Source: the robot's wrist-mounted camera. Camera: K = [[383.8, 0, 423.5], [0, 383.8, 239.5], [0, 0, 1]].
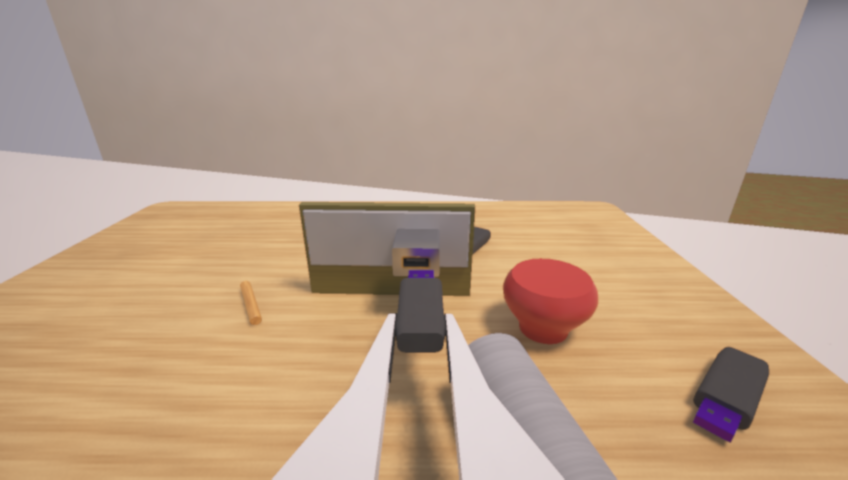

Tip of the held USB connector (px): (421, 274)
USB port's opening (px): (415, 262)
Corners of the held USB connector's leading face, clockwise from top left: (408, 269), (433, 269), (433, 278), (408, 278)
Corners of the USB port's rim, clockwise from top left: (402, 257), (428, 257), (428, 267), (403, 266)
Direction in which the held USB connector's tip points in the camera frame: [0.00, -0.39, 0.92]
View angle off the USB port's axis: 28.6 degrees
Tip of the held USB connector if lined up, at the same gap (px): (415, 270)
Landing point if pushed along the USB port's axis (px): (421, 265)
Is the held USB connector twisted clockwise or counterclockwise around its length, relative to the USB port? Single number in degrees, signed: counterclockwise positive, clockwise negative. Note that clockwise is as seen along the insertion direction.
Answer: 0.0
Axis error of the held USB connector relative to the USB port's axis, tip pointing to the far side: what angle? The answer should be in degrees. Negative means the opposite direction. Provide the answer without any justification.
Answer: 2.2
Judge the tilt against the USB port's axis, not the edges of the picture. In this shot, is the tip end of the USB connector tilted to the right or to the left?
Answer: It's tilted to the left.
